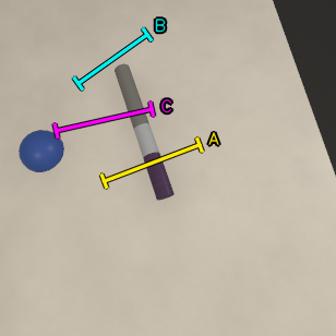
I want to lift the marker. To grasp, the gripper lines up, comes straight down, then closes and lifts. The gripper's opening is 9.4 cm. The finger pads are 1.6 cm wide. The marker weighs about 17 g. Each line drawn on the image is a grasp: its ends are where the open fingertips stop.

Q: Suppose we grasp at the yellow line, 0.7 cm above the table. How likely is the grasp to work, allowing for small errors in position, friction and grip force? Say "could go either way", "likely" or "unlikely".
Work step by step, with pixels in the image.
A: Open fingertips: [104, 181] and [199, 144]
Way in: clear.
The fingers overlap it by 0.9 cm from their tips.
Width at the pads: 1.6 cm
Once gripped, the pads press on it head-on.
Weight: about 17 g
Center of mass: [142, 127], 3.4 cm horizontally from the middle of where it's gripped
The pads can hold that.
Answer: likely
